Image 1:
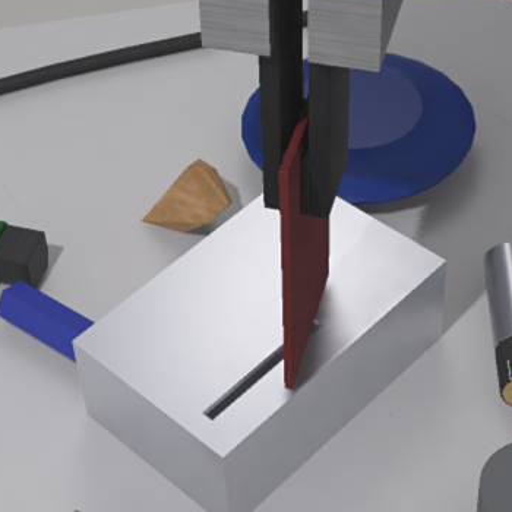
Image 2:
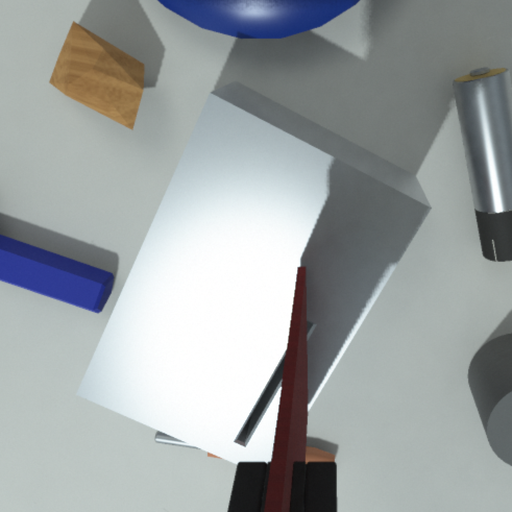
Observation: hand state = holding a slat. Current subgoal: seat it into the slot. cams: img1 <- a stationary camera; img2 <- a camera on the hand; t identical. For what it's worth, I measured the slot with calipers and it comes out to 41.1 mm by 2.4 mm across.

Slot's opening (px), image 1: (264, 367)
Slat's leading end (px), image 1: (307, 329)
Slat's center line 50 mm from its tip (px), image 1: (306, 194)
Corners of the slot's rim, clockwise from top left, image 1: (205, 412), (313, 320), (320, 324), (212, 417)
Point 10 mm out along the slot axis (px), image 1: (262, 342)
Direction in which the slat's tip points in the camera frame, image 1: [0.09, 0.73, 0.68]
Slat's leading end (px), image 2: (303, 341)
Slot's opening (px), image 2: (273, 385)
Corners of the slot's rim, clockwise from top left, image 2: (304, 321), (313, 325), (244, 444), (236, 441)
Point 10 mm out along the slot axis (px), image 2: (268, 409)
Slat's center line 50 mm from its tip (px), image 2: (290, 493)
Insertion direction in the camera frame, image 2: [0.02, -0.32, 0.95]
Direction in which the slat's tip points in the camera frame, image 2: [0.00, -0.34, 0.94]
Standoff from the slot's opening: 2 mm
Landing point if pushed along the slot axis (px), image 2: (303, 338)
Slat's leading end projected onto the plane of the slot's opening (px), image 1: (307, 333)
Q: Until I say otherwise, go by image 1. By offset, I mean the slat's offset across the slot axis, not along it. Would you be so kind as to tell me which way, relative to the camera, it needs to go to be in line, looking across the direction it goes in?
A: Toward the camera
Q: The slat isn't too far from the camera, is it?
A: Yes, it is.
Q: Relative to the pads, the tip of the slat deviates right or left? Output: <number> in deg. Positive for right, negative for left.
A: 0.0
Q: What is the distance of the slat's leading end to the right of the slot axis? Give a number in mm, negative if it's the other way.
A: 12
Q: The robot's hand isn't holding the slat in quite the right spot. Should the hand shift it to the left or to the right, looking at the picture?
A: It should shift it to the left.
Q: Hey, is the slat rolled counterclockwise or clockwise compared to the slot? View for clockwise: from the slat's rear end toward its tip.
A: Counterclockwise
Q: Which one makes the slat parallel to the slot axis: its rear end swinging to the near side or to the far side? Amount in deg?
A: Far side, 1.2°
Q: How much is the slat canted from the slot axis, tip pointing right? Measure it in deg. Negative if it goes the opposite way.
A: -1.1
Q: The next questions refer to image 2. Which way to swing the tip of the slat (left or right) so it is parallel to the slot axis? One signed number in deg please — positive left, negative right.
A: -1.5
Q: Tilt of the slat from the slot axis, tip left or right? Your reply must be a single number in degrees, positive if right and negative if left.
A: -1.5
